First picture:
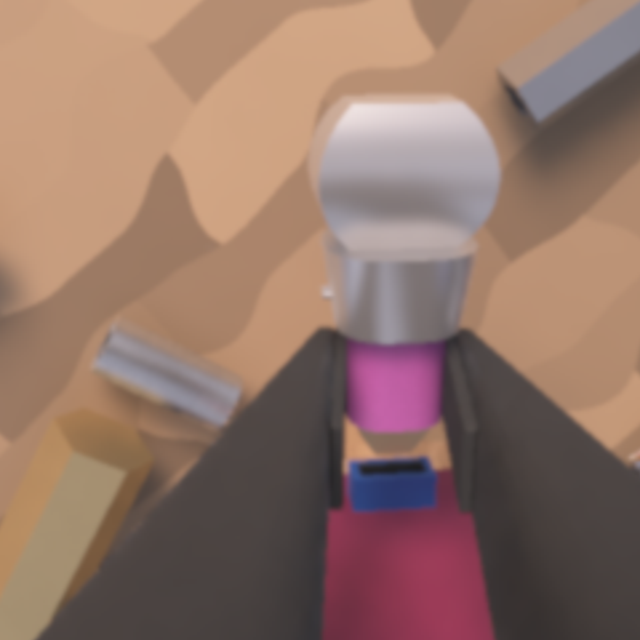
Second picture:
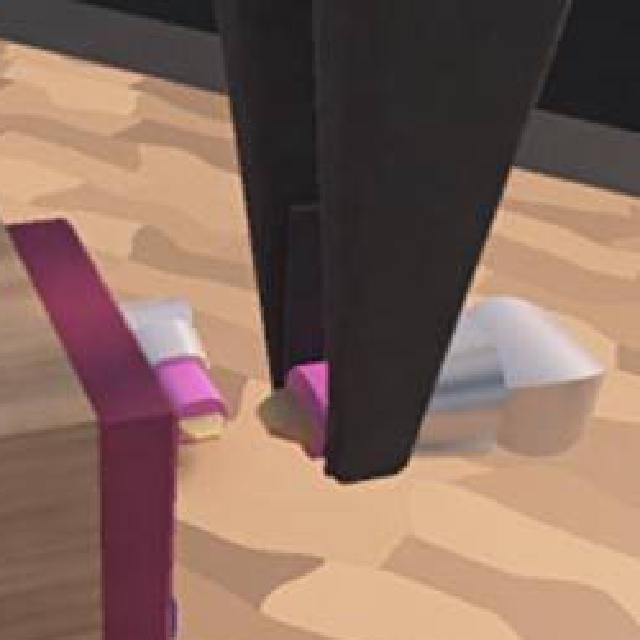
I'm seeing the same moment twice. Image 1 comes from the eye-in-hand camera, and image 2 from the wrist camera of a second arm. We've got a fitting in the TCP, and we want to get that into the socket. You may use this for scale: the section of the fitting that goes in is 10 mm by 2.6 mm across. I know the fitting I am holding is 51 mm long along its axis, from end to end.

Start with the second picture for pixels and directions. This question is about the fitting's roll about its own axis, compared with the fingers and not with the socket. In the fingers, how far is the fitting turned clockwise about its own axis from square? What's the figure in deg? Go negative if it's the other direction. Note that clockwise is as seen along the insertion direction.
-8.5
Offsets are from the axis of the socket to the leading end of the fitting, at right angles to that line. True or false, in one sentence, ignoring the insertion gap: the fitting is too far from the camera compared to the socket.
False, it is not too far from the camera.
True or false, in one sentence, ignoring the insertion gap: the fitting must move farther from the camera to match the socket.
True, it must move farther from the camera.
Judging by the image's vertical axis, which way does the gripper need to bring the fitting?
Down
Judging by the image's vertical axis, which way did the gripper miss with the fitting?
Up
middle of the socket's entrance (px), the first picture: (391, 467)
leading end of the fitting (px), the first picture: (392, 452)
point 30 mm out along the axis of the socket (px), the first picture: (396, 305)
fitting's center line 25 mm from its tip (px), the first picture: (396, 289)
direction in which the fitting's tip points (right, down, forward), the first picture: [0.00, 0.94, 0.33]
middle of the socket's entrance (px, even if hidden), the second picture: (161, 589)
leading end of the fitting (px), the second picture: (262, 421)
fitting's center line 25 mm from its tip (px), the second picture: (422, 393)
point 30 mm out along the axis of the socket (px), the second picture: (345, 550)
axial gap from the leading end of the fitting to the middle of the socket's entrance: 16.1 mm
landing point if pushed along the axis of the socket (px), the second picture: (153, 440)
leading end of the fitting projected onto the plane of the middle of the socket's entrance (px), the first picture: (389, 547)
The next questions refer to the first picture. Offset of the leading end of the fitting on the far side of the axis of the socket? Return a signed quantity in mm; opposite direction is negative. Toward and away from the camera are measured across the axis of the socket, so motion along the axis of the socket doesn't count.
-24.3
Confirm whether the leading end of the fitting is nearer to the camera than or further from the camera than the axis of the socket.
nearer
